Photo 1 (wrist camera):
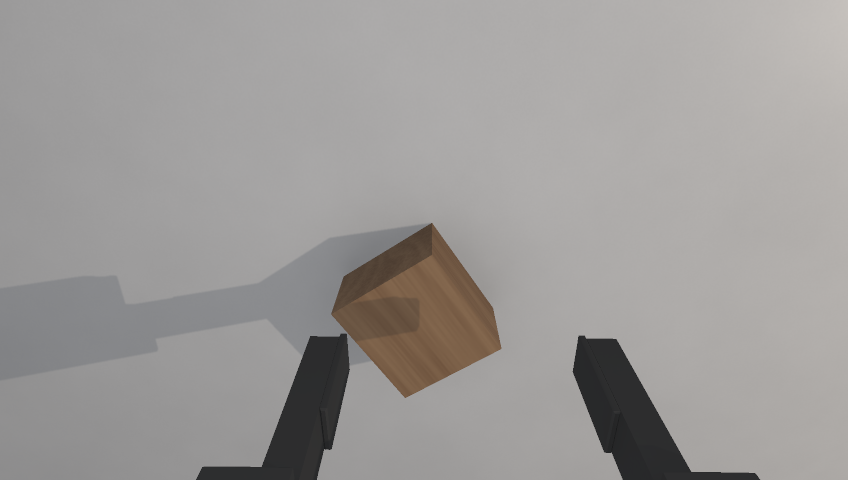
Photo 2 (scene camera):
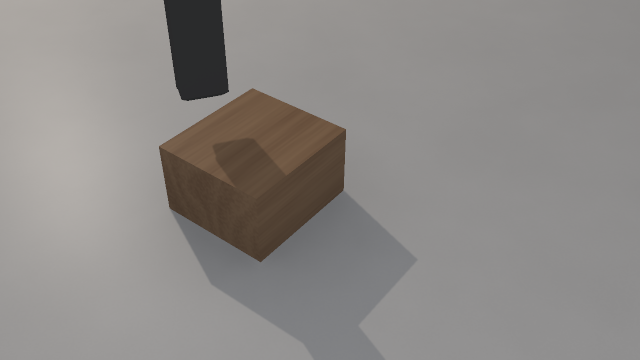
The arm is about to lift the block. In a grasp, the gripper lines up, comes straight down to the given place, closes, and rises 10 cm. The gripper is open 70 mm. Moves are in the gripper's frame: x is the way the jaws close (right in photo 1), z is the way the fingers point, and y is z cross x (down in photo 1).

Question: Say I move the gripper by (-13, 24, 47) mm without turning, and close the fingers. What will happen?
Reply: It's held firmly, and lifts cleanly.

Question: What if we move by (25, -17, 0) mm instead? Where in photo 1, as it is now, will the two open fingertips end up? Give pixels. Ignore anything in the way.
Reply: (430, 306) and (668, 308)

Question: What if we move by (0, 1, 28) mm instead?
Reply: (360, 304) and (554, 305)
